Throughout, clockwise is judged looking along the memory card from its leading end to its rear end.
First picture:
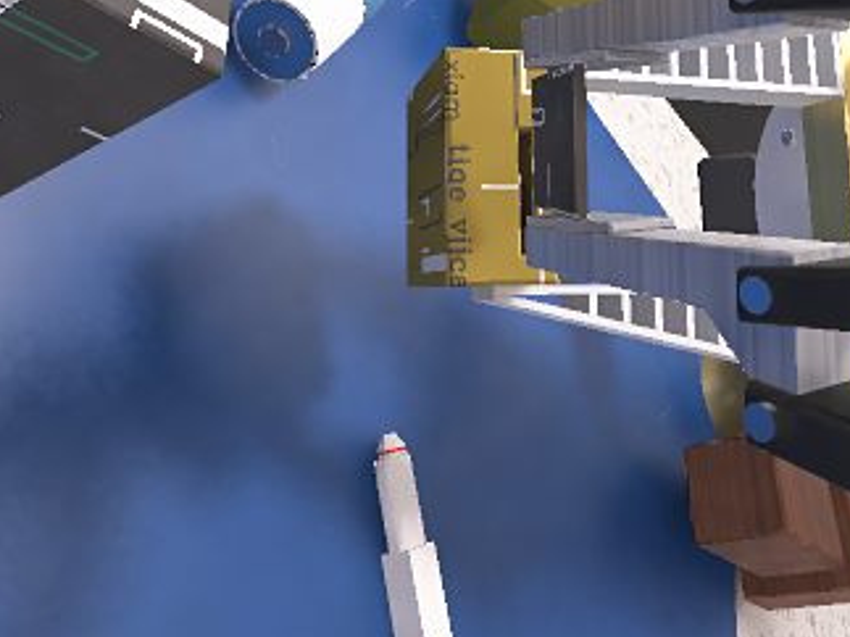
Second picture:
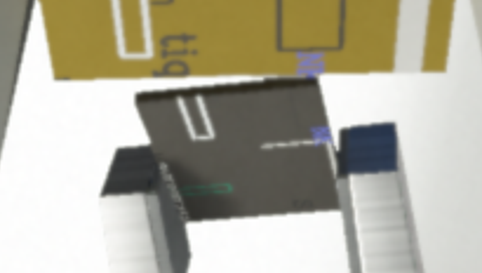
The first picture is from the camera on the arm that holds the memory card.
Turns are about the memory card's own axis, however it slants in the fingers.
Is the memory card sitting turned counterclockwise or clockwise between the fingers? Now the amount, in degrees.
0°
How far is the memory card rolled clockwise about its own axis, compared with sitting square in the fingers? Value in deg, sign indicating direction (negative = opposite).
0
